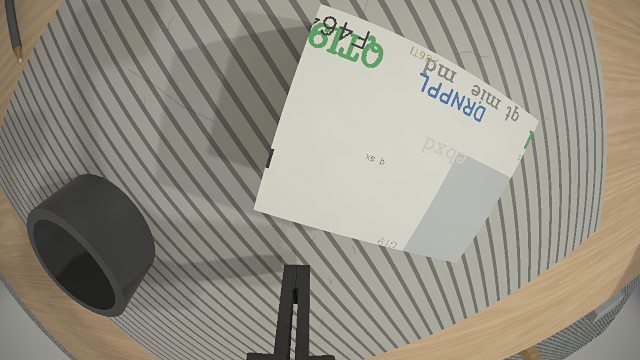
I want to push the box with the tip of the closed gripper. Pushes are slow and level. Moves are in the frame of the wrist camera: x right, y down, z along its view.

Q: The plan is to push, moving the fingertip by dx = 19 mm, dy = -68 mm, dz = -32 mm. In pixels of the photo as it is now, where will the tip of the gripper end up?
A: [332, 152]

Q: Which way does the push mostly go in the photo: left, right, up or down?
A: up

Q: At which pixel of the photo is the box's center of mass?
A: [393, 140]

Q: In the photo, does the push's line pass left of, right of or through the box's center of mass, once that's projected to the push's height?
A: Left of it

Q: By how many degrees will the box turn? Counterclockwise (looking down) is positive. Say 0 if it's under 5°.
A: -17

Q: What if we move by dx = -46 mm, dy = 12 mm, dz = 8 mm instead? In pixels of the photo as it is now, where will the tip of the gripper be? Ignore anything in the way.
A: [230, 281]

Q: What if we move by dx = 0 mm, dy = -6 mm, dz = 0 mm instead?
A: [297, 263]
